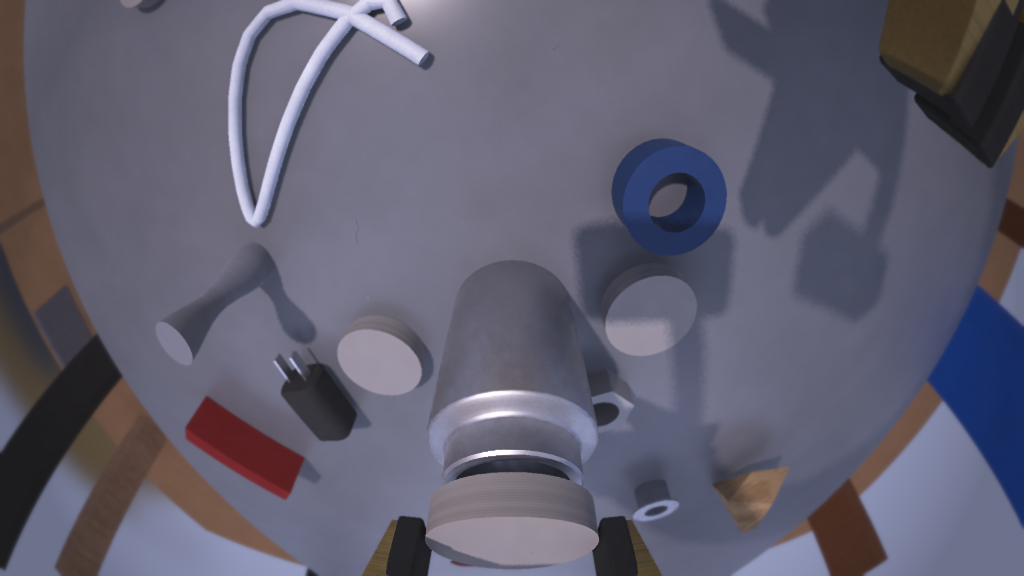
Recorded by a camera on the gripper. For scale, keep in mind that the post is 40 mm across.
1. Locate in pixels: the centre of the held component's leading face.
(512, 510)
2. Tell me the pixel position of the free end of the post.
(512, 490)
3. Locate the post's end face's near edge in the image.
(512, 454)
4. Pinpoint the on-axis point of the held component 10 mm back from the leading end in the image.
(511, 543)
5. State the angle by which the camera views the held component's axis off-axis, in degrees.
66 degrees
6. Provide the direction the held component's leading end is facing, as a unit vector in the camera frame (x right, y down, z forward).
[0.00, -0.52, 0.86]
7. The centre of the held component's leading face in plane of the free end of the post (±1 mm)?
no
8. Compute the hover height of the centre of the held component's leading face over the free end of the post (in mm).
6 mm
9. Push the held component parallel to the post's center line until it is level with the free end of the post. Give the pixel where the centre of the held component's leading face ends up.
(512, 490)
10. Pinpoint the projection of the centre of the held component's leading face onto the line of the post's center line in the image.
(512, 510)
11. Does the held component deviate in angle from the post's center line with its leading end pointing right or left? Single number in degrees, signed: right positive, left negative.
0
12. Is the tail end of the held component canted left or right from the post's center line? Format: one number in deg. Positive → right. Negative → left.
0
